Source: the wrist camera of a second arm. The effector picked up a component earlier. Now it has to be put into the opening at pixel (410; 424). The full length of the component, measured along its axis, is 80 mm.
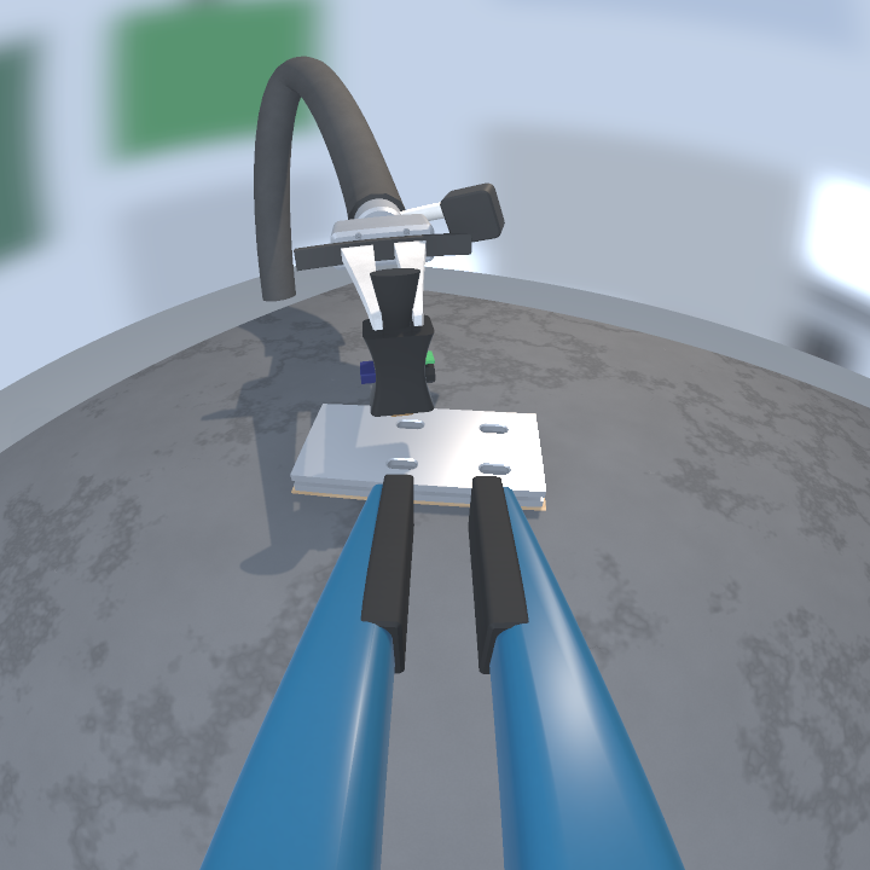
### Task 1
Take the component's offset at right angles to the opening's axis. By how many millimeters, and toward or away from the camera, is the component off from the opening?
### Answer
12.2 mm toward the camera.
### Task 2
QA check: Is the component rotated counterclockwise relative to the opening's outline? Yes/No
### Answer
Yes
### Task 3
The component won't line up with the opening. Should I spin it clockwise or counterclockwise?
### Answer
Spin it 14° clockwise.
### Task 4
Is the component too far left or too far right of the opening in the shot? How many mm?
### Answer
Left, 4.4 mm
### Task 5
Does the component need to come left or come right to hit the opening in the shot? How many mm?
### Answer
Right, 4.4 mm
